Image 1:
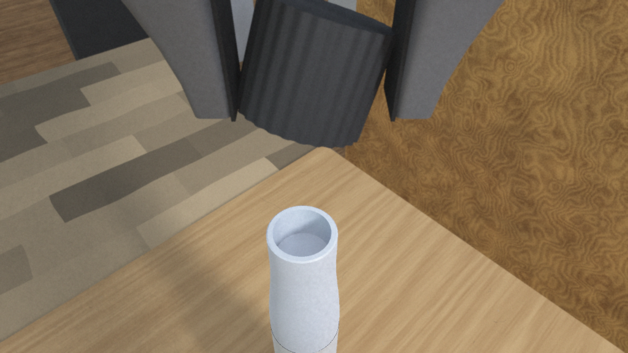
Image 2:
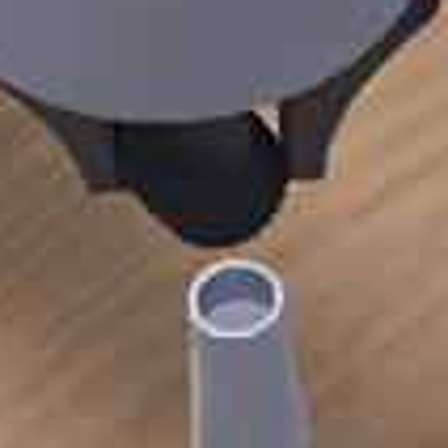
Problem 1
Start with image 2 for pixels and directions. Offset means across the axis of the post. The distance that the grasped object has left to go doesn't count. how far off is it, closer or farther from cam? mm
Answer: closer, 1 mm
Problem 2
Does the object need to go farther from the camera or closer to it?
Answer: Farther from the camera, by 1 mm.
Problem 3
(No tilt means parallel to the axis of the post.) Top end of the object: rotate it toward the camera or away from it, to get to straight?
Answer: Away
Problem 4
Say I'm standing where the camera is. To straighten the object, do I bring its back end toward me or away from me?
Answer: Away
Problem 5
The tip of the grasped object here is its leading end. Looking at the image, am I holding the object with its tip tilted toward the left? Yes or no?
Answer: No
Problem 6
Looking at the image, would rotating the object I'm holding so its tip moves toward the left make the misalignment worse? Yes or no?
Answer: No
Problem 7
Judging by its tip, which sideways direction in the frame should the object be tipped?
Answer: Left
